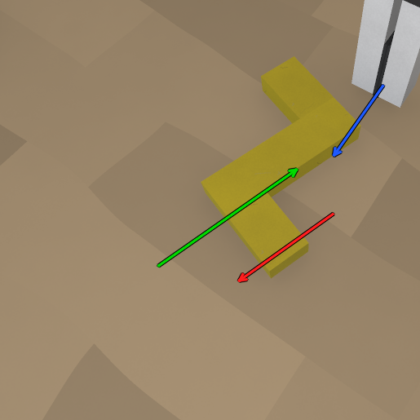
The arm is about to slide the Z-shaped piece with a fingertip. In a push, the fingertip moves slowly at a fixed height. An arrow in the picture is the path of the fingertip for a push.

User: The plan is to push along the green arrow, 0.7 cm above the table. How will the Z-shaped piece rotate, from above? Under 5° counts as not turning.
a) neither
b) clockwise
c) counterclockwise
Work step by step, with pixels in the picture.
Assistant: The push goes from (158, 265) to (296, 169).
In the picture, it goes mostly right.
The center of mass is at (283, 159).
The push's line passes below the center of mass.
Pushing right, below the center of mass, turns it counterclockwise.
Answer: c
